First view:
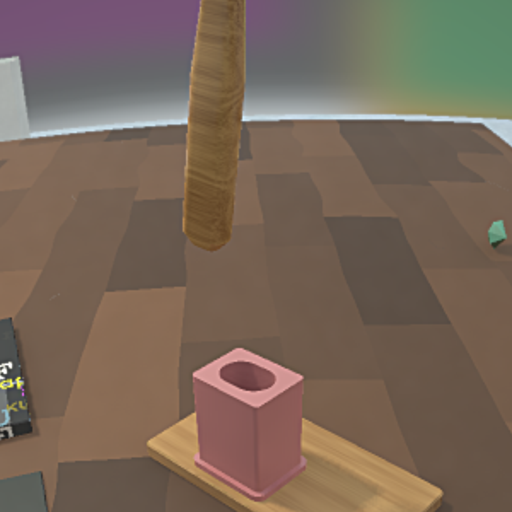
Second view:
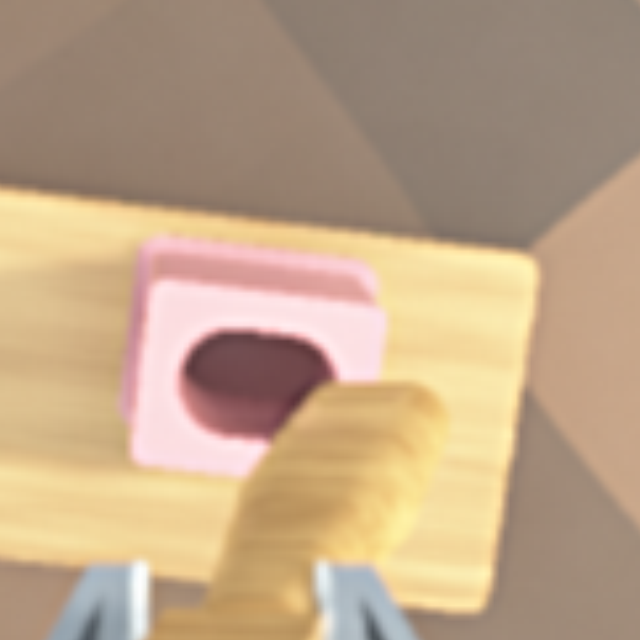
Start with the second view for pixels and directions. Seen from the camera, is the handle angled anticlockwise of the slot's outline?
Yes
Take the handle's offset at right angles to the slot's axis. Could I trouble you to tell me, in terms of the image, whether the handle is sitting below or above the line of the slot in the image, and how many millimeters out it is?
Above, 4 mm
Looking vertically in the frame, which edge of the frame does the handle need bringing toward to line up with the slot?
The bottom edge
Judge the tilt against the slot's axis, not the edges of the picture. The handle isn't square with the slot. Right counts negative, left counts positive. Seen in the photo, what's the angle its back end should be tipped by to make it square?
-10°
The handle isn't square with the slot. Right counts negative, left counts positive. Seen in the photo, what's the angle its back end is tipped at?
10°
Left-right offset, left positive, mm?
-11 mm
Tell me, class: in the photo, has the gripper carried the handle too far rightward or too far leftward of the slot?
It has carried it too far rightward.
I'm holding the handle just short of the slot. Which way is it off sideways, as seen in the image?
Right.
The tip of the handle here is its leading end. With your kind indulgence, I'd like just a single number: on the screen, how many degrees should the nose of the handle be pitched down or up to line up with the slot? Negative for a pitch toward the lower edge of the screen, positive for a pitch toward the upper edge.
+2°
